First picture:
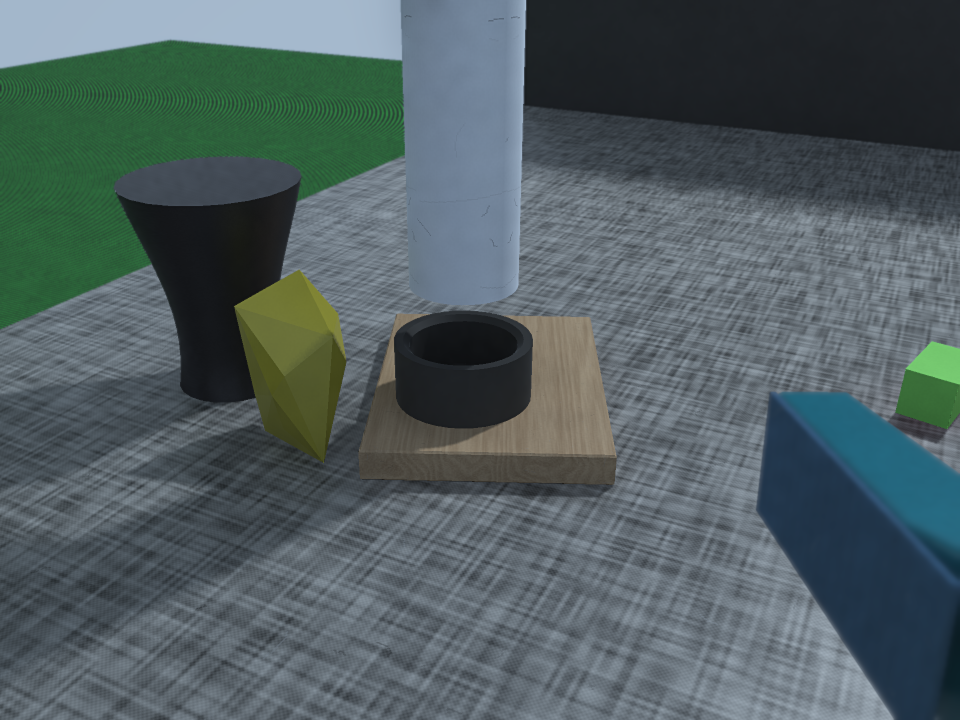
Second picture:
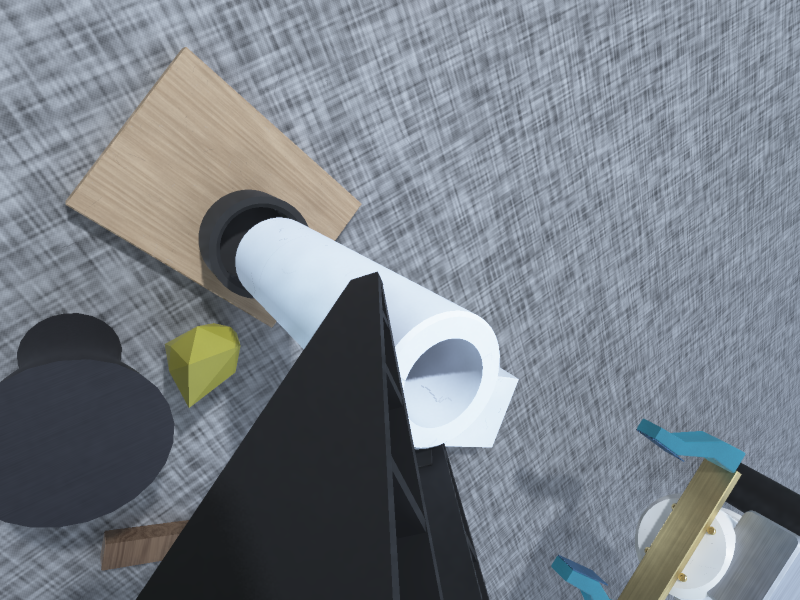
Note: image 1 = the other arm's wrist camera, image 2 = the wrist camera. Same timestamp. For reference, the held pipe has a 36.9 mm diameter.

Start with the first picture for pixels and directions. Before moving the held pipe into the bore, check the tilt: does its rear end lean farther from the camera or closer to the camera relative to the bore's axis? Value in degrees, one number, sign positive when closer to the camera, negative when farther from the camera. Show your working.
If it were straight, the held pipe would be seen about 68° from end-on
It's seen about 68° from end-on
Its rear end leans 68 - 68 = 0°
So: 0
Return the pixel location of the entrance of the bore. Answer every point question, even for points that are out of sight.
(463,338)
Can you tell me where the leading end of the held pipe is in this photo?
(463,283)
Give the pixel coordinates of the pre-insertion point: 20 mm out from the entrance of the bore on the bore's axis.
(463,284)
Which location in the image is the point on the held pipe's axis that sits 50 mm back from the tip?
(463,135)
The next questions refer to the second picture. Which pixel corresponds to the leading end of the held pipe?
(278,260)
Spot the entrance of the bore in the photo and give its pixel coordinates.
(263,249)
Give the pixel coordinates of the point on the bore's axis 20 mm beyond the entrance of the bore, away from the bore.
(277,259)
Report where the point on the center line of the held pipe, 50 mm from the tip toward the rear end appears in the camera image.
(325,295)
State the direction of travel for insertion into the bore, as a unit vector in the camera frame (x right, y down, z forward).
[-0.51, -0.31, 0.81]
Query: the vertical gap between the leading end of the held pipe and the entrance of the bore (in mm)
20.7 mm
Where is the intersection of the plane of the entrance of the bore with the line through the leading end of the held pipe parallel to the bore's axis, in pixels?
(263,249)
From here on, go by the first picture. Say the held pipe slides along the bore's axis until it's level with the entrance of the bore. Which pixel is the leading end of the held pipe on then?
(463,338)
